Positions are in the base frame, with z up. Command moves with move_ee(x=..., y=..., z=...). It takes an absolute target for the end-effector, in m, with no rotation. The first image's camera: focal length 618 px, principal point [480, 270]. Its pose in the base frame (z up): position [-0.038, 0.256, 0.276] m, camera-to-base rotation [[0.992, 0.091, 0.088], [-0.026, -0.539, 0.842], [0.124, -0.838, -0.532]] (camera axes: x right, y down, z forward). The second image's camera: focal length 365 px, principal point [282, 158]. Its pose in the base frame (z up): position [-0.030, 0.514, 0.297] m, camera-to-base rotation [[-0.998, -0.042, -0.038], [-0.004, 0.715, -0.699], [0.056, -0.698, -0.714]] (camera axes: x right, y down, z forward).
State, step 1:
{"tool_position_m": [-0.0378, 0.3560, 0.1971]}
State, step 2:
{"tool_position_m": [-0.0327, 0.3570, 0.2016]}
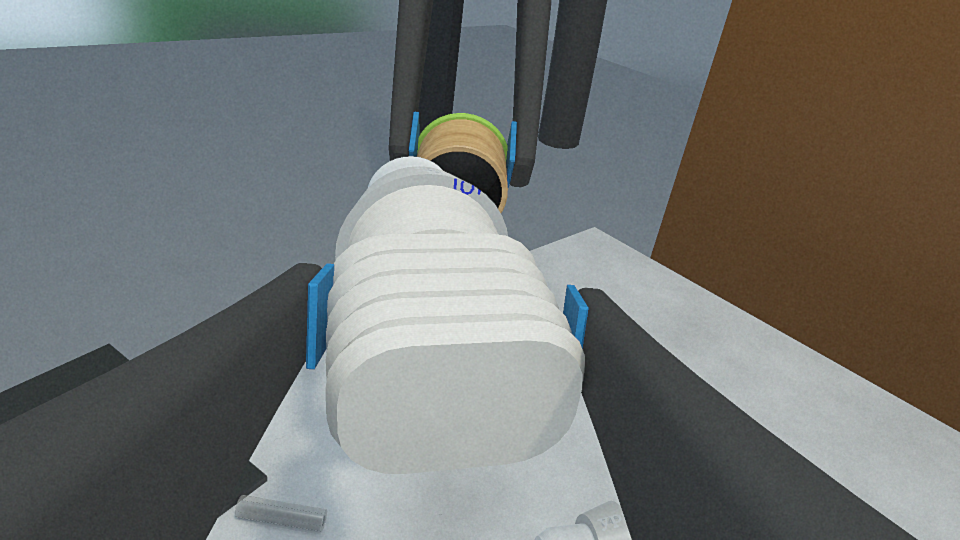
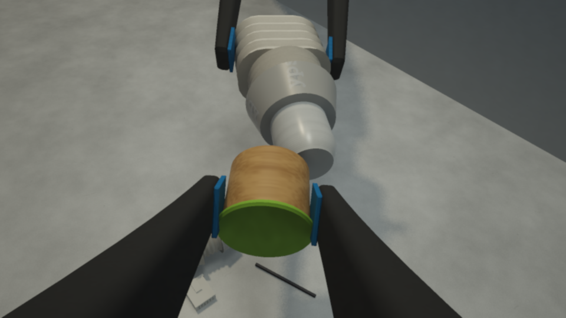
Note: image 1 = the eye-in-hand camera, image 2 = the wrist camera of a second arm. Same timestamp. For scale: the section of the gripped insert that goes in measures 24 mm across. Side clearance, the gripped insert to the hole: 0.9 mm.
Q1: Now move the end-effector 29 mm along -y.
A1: move_ee(x=-0.0327, y=0.3280, z=0.2016)
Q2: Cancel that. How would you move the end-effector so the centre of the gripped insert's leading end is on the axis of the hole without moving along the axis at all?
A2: move_ee(x=-0.0179, y=0.3565, z=0.2004)
